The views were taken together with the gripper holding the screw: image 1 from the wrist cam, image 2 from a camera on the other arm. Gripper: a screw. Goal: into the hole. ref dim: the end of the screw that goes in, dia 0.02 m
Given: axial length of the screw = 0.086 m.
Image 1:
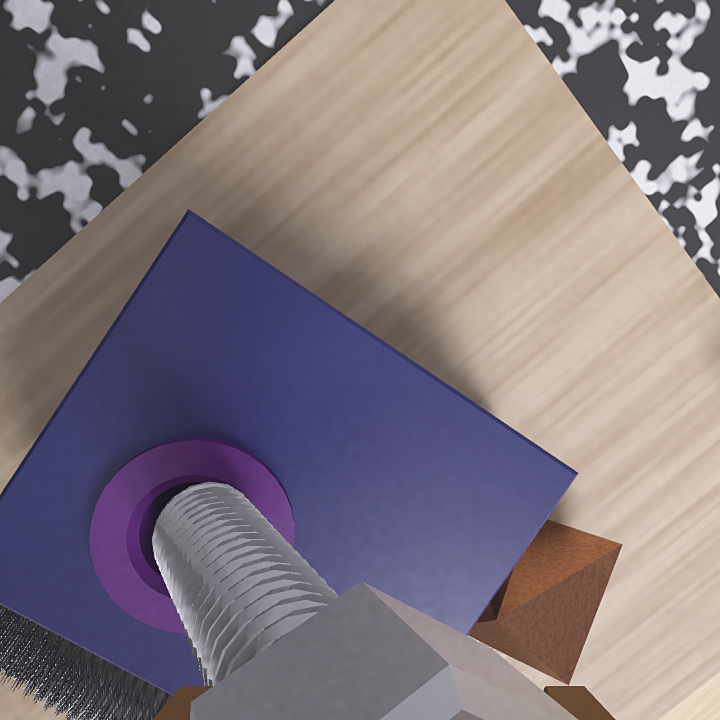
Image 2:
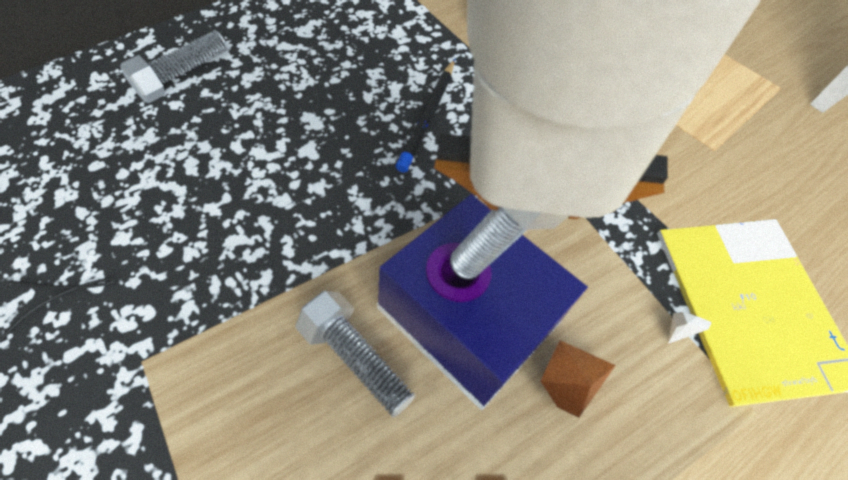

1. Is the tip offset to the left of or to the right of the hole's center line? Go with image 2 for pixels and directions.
right
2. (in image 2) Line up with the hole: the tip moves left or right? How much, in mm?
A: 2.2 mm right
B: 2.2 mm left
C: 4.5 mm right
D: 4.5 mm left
B
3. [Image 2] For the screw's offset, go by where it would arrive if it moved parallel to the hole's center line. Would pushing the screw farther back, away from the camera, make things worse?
Yes
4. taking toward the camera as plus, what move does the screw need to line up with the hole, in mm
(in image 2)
+3.0 mm
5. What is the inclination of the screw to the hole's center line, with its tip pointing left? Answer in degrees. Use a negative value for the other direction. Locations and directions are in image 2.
17
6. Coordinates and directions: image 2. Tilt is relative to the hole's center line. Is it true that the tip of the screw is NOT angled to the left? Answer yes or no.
no
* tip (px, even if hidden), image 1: [205, 532]
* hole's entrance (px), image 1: [194, 538]
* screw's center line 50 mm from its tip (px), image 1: [290, 666]
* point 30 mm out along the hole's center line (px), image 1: [172, 614]
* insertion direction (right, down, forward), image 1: [-0.13, -0.12, 0.98]
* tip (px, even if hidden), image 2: [465, 263]
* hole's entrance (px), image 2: [459, 270]
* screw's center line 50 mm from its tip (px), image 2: [508, 220]
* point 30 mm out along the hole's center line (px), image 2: [467, 242]
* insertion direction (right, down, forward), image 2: [-0.10, 0.55, 0.83]
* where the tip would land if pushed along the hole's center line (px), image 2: [463, 267]
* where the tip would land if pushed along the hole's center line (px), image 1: [207, 524]
